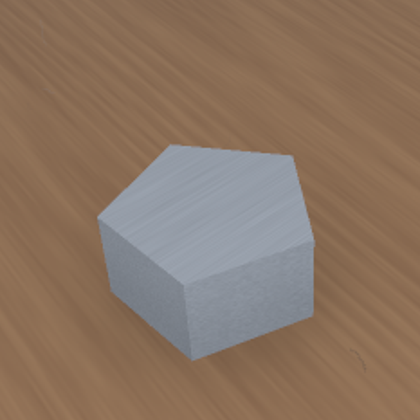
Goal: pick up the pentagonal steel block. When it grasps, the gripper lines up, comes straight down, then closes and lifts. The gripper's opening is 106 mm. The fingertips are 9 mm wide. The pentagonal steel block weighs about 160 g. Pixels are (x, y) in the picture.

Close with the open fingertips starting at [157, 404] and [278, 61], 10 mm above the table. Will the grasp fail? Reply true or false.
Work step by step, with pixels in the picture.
Way in: clear.
The fingers overlap it by 10 mm from their tips.
Width at the pads: 37 mm
Once gripped, the pads press on it head-on.
Weight: about 160 g
Center of mass: [214, 243], 2 mm horizontally from the middle of where it's gripped
The pads can hold that.
Answer: false
